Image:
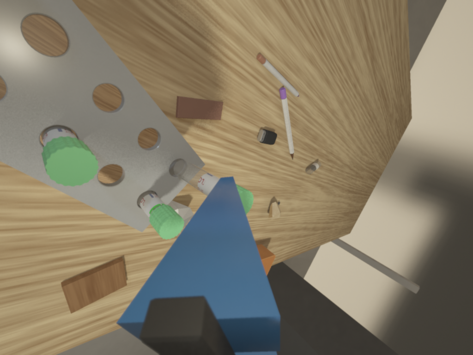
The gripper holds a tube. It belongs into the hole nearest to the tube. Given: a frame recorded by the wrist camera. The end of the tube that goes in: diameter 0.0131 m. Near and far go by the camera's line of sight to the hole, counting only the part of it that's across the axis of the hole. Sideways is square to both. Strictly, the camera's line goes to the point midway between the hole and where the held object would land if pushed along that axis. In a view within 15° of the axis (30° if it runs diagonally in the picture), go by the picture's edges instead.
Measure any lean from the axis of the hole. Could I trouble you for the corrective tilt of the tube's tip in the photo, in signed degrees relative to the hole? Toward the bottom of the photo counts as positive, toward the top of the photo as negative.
-3°

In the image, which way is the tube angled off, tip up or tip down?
Tip down

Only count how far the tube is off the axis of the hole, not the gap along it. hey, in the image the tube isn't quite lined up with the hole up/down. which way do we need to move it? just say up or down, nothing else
down

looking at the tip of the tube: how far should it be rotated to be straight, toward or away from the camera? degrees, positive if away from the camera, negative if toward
-3°

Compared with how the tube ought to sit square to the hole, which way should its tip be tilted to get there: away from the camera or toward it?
Toward it

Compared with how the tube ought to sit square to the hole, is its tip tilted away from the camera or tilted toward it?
Away from the camera
